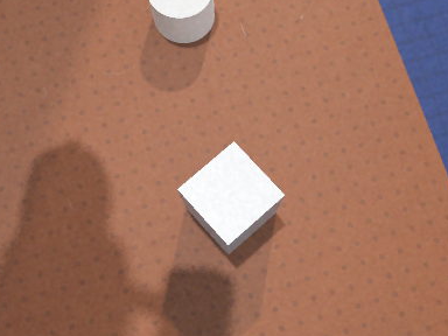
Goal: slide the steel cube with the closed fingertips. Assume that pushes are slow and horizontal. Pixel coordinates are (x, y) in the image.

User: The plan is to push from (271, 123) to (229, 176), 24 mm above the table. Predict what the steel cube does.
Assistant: It slides, and turns counterclockwise by about 15° (seen from above).

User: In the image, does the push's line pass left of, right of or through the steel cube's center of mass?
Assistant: Left of it

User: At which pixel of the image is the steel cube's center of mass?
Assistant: (231, 201)

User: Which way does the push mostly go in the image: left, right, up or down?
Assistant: down
